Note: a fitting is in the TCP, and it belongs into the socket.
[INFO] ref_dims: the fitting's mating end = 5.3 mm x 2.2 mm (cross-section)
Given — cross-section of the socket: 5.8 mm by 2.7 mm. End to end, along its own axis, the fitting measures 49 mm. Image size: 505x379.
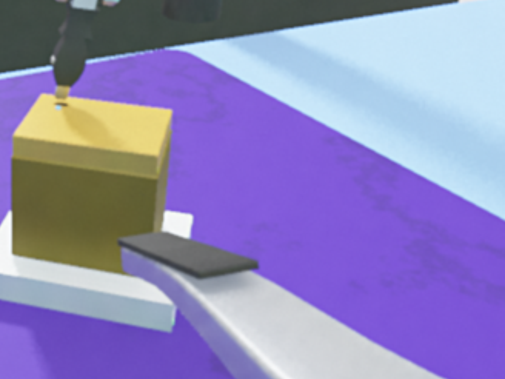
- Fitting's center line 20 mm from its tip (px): (71, 50)

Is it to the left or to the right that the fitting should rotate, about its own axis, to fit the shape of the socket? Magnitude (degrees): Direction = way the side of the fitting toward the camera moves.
Can't tell exactly from this view: somewhere between 59° left and 8° left. A closer look or another angle would help.
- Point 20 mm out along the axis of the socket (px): (62, 53)
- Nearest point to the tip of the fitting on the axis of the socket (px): (61, 101)

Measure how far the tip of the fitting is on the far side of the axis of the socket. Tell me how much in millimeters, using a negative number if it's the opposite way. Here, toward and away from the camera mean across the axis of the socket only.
+3.0

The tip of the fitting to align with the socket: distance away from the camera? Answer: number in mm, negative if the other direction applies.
-3.0
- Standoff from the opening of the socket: 1.0 mm

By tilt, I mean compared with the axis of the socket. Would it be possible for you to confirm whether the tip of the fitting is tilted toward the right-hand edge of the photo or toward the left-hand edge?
It is tilted toward the left-hand edge.

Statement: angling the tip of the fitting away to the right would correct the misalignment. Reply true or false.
true
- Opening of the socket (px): (61, 104)
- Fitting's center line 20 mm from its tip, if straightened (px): (61, 48)
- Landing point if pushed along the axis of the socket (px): (59, 100)
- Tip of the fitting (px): (60, 98)
